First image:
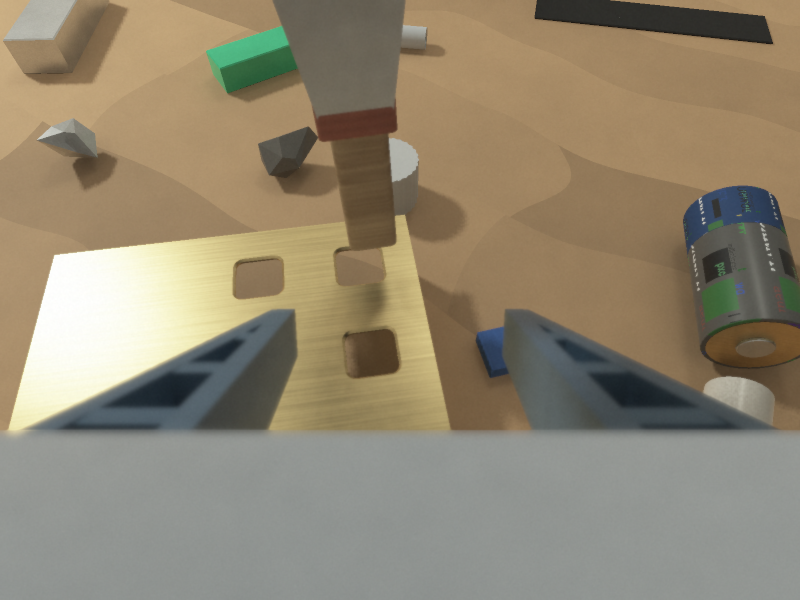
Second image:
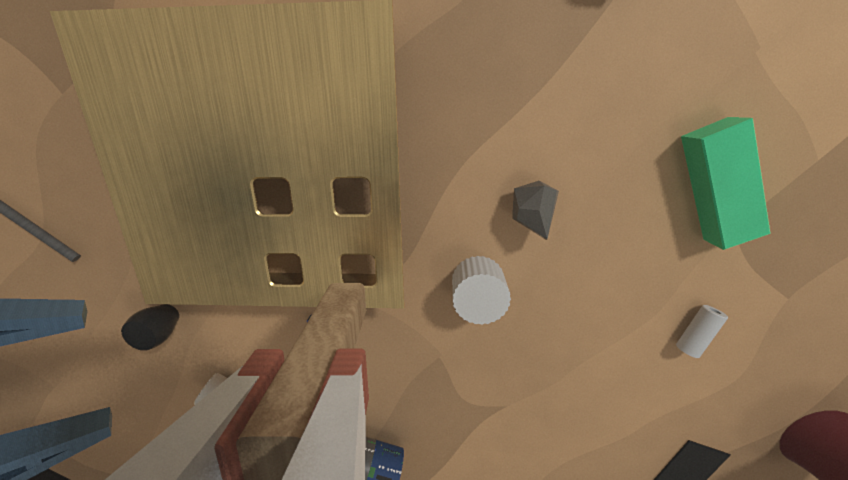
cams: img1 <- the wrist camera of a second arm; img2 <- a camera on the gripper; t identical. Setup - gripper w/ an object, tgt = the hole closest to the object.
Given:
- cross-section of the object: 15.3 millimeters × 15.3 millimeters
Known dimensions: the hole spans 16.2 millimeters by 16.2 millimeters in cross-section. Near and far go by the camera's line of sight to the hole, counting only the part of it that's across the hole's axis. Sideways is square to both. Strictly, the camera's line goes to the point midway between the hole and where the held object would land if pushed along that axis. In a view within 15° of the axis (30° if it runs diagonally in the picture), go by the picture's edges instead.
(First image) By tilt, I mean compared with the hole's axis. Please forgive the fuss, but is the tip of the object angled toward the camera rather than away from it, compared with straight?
Yes

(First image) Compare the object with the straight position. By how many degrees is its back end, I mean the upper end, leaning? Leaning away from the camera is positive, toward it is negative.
+3°

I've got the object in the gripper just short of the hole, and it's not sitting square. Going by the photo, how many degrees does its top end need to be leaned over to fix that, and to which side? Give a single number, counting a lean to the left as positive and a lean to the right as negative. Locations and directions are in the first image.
-2°

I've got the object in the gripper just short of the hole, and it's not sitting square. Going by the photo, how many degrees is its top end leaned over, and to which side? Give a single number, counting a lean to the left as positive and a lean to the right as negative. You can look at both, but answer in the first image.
2°

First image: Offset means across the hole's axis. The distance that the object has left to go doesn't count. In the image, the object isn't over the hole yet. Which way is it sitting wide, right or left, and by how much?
Right, 5.0 mm
